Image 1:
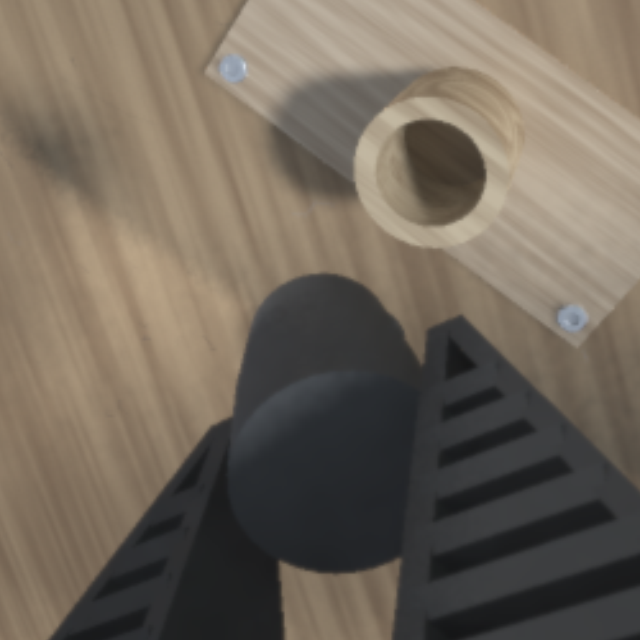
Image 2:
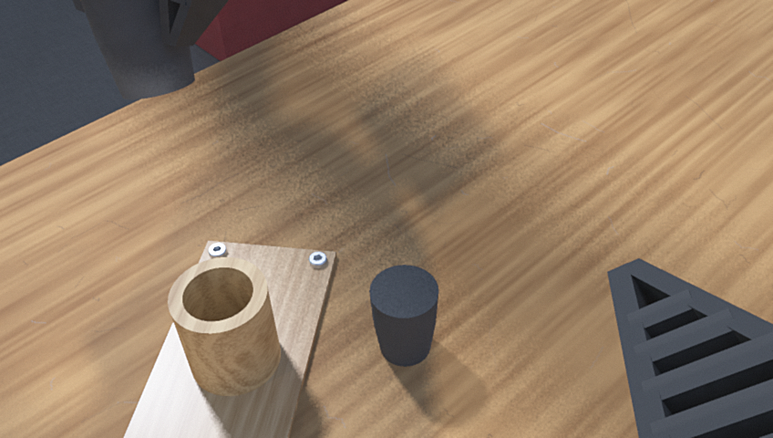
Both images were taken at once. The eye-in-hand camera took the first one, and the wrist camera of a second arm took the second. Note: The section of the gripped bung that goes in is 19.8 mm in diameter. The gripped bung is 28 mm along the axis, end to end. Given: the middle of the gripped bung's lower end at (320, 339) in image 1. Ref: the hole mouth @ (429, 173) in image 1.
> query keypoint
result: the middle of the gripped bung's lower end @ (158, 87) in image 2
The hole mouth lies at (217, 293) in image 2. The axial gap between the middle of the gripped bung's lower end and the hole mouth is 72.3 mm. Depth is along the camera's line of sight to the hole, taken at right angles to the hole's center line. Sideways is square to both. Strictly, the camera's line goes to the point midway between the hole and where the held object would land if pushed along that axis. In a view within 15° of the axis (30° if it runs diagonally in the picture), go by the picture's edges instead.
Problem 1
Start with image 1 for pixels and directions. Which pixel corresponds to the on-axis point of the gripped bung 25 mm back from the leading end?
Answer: (341, 460)

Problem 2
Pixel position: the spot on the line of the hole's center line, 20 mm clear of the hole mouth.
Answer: (408, 206)

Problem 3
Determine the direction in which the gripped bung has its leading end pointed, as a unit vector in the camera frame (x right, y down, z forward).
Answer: [-0.09, -0.29, 0.95]

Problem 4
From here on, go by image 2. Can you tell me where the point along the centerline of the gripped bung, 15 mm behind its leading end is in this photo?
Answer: (138, 21)

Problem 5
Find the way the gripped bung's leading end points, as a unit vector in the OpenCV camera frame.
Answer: [0.17, 0.89, 0.42]

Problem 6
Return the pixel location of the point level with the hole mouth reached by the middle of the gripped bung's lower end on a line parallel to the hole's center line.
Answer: (217, 293)

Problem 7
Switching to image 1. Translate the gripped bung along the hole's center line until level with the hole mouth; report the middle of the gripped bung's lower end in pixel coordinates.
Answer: (430, 172)

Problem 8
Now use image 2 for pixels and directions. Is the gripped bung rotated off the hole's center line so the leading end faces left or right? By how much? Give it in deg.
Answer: Right, 1°

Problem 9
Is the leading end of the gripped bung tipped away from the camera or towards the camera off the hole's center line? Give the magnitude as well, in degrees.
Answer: Towards, 21°

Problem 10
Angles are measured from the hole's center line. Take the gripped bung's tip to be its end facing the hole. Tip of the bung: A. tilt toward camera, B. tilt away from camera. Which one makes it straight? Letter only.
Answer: B

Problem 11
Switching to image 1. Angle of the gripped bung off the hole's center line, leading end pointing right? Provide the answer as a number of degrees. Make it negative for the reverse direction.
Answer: -21
